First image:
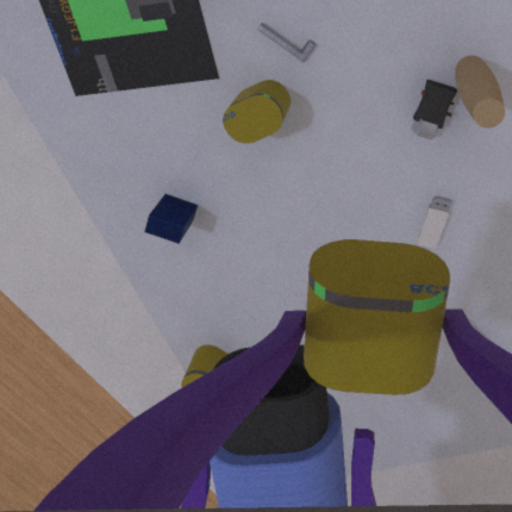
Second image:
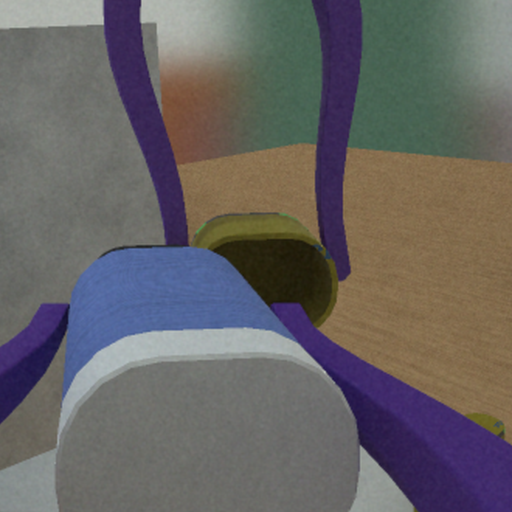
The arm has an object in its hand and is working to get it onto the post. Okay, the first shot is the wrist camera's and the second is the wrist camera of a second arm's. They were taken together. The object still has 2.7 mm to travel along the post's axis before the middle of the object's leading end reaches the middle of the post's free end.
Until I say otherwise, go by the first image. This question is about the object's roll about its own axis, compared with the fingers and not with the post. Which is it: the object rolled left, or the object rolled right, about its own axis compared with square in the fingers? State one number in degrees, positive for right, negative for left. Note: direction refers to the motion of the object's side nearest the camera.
0

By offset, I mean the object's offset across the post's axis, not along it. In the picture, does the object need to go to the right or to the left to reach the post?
It needs to go to the left.

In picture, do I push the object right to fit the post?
No

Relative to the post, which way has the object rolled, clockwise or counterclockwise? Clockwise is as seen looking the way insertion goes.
Clockwise

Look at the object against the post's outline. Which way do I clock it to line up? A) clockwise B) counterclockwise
B
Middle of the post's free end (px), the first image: [267, 372]
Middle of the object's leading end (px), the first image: [369, 358]
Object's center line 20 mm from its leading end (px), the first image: [375, 305]
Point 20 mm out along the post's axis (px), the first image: [260, 320]
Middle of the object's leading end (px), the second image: [264, 285]
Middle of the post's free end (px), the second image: [151, 289]
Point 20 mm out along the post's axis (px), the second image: [145, 271]
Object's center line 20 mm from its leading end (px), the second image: [256, 268]
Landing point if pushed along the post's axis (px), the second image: [267, 288]
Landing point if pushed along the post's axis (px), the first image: [369, 364]

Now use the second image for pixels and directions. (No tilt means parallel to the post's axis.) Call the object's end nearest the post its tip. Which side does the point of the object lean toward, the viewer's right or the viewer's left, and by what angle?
The viewer's left, 7°
